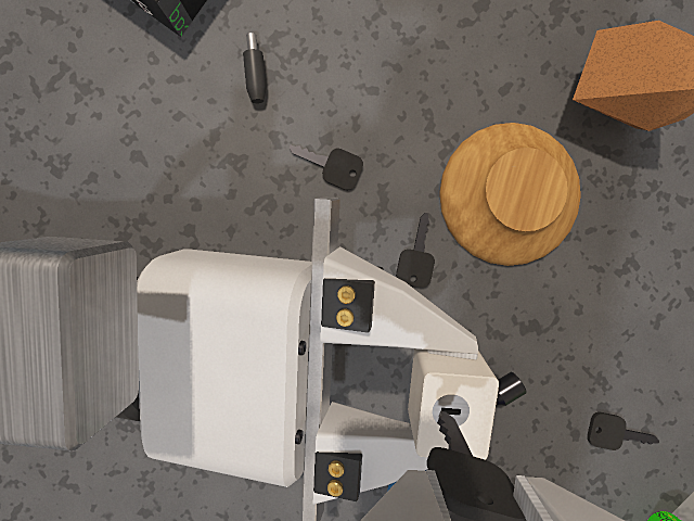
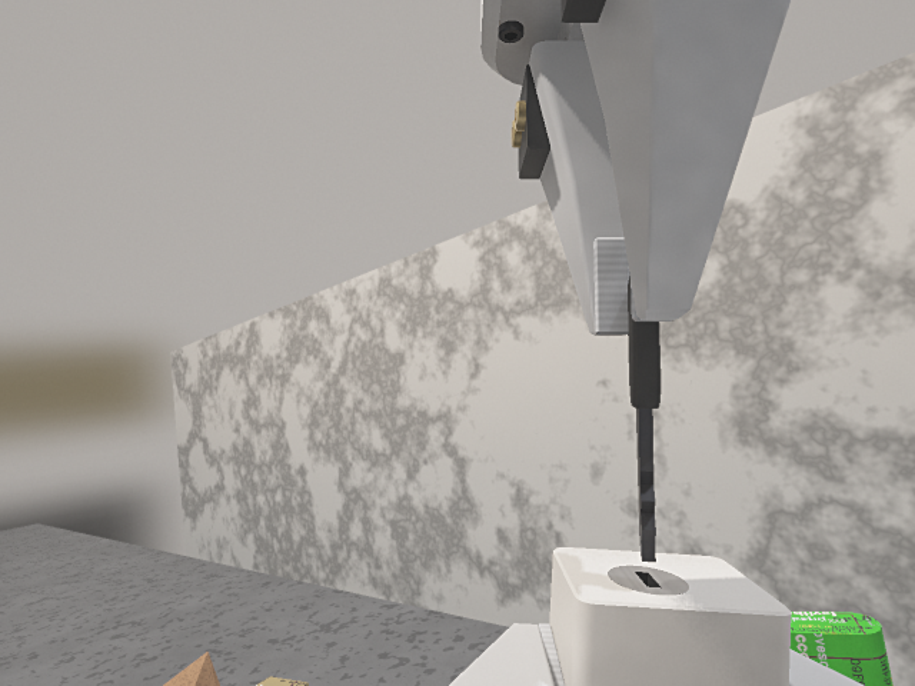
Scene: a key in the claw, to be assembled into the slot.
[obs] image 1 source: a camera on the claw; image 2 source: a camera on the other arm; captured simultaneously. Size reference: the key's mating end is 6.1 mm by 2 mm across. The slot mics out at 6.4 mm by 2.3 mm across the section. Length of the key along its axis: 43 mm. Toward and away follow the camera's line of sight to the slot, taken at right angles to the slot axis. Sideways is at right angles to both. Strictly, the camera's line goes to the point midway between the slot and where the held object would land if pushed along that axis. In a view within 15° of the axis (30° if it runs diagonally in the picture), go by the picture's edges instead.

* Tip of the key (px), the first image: (442, 414)
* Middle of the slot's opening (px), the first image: (450, 411)
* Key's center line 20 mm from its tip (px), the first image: (459, 452)
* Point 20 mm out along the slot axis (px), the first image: (465, 451)
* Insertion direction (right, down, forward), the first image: [0.03, -0.21, 0.98]
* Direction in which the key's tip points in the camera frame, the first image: [0.00, -0.15, 0.99]
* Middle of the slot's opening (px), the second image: (647, 579)
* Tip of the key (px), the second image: (648, 560)
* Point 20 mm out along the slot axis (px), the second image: (652, 451)
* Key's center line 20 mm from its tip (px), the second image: (644, 426)
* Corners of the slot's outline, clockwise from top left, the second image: (634, 571), (648, 572), (662, 588), (646, 587)
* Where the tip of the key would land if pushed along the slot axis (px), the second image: (647, 588)
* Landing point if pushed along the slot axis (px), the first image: (439, 406)
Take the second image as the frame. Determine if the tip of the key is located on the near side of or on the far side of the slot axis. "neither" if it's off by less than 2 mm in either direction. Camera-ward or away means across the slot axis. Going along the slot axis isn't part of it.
Near side
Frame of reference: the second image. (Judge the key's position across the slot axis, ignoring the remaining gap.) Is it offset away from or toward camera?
Toward
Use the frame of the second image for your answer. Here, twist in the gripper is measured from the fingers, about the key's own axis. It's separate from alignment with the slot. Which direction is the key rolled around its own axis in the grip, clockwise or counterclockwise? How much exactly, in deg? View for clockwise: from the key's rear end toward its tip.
13° clockwise
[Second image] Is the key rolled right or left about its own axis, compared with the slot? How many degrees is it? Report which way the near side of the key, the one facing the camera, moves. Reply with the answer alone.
13° left
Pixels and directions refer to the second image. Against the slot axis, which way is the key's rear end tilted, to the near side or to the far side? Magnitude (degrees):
0°
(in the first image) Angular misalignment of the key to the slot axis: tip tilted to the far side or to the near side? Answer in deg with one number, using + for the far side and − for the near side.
3
